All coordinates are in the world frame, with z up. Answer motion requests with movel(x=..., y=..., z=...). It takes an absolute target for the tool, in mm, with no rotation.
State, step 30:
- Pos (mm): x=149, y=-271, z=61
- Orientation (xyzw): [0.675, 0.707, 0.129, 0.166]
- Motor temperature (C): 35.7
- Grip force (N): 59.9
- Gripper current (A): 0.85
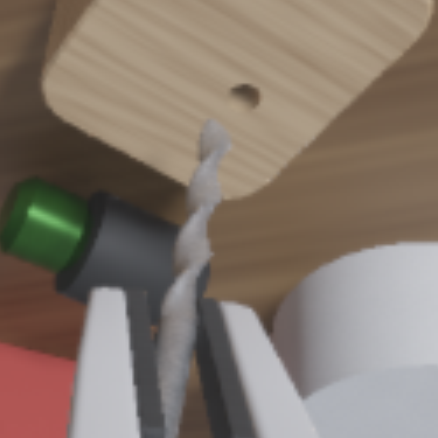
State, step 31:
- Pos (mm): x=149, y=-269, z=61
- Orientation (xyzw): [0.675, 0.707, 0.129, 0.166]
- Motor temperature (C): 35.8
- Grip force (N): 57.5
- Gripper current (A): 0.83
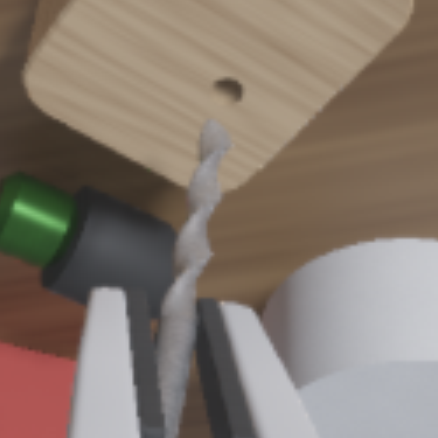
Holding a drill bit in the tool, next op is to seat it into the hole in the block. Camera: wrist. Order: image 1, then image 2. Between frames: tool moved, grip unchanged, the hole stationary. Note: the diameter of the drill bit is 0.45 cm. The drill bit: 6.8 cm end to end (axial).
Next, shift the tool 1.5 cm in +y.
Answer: movel(x=149, y=-254, z=61)
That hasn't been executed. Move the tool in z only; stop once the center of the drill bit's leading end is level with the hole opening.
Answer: movel(x=149, y=-269, z=53)
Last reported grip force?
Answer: 57.5 N
